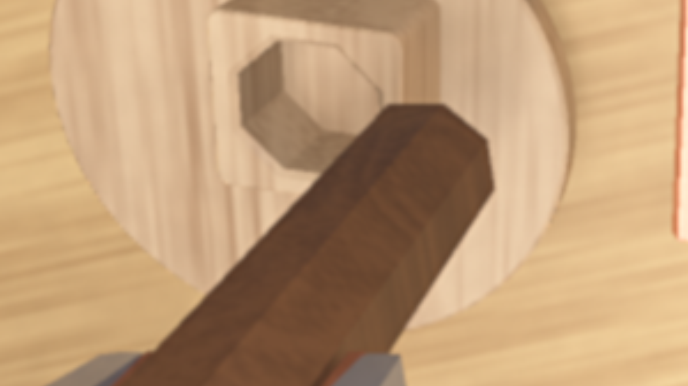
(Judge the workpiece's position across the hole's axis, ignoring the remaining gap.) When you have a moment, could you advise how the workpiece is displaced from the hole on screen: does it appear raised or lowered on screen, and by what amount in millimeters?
Lowered, 5.4 mm
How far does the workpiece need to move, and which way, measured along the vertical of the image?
5.4 mm toward the top
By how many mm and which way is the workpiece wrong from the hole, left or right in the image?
18.6 mm right
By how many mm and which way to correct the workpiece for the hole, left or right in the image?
18.6 mm left
